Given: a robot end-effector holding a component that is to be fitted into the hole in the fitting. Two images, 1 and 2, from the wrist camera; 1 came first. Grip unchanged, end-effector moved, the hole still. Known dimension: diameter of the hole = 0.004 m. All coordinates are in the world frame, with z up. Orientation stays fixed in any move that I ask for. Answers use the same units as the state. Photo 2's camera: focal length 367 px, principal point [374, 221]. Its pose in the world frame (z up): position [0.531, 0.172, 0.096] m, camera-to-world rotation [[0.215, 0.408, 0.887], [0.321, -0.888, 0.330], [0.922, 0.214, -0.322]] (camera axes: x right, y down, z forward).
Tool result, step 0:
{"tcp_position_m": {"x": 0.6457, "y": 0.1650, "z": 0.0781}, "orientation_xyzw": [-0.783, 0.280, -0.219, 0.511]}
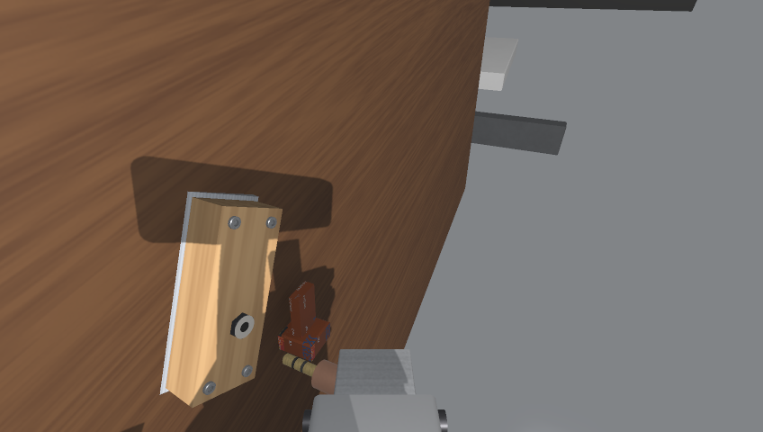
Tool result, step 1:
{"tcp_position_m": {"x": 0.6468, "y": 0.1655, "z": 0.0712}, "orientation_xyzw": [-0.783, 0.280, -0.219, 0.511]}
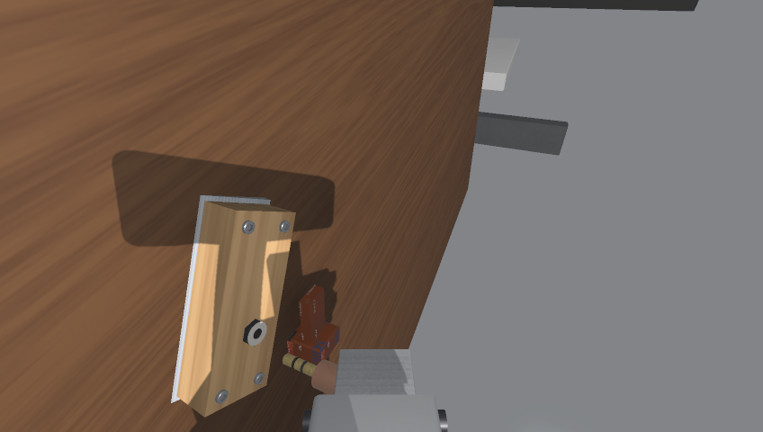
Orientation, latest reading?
[-0.783, 0.280, -0.219, 0.511]
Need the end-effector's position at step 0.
{"x": 0.6457, "y": 0.1650, "z": 0.0781}
